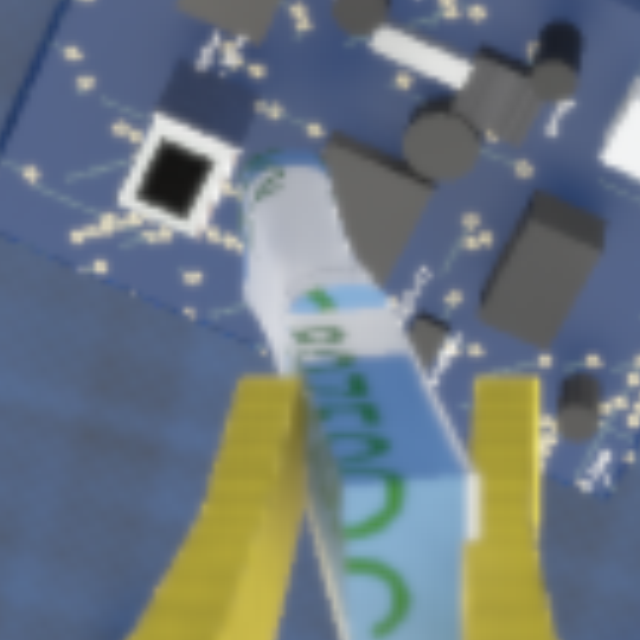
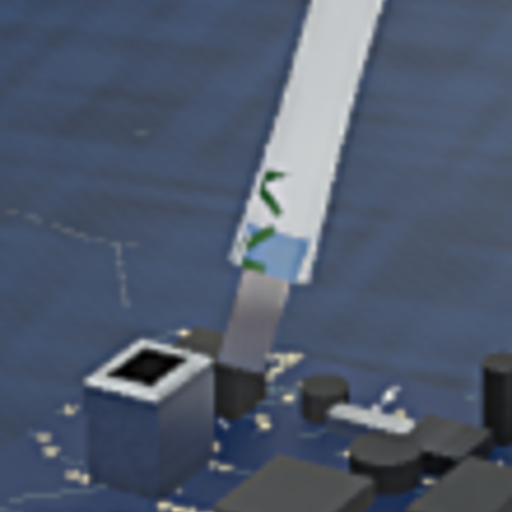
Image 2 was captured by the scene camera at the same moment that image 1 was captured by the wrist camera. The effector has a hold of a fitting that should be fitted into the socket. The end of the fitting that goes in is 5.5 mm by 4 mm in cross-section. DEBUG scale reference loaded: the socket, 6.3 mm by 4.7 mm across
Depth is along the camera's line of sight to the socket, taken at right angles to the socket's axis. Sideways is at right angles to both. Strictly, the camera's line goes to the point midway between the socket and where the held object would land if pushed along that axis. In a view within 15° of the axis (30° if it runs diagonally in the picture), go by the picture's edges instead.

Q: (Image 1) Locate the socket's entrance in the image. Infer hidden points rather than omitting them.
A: [174, 179]
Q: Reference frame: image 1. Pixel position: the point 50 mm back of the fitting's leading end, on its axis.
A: [351, 406]
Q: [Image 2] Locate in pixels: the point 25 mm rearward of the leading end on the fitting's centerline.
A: [324, 78]
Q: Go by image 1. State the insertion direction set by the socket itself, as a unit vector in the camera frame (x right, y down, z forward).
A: [0.06, -0.39, 0.92]
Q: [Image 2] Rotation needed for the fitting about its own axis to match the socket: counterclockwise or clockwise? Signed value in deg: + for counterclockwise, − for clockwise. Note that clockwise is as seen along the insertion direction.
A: -25.9
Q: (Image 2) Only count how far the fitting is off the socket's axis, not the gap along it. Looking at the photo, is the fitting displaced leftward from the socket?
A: No
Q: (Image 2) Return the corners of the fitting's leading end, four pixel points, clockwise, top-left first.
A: [222, 348], [267, 361], [263, 375], [217, 361]
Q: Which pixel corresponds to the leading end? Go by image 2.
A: [242, 361]
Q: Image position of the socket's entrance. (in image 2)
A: [148, 366]
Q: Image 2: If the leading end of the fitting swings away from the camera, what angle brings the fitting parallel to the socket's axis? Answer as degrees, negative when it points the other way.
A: 13.5
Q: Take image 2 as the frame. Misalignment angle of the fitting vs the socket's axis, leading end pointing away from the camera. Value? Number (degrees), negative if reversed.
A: -13.5
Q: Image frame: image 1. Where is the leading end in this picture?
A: [275, 204]
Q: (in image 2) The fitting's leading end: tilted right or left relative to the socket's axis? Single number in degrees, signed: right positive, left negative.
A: -17.2
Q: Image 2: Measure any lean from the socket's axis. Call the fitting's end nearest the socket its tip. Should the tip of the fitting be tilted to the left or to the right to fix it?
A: The tip should be tilted to the right.
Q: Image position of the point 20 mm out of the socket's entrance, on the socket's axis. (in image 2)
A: [140, 151]
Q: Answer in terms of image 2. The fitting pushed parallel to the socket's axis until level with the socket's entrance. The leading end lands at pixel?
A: [242, 375]
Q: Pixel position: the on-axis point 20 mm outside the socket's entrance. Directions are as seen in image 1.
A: [116, 315]
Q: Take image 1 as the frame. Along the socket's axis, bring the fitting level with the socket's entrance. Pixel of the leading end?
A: [278, 195]
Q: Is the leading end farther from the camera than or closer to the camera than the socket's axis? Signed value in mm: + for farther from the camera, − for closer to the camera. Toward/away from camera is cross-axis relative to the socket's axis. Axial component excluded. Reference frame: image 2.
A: -2.2
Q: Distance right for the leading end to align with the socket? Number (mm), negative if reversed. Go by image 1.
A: -8.0
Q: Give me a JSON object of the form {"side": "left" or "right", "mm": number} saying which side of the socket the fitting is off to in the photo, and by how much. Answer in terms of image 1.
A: {"side": "right", "mm": 8.0}
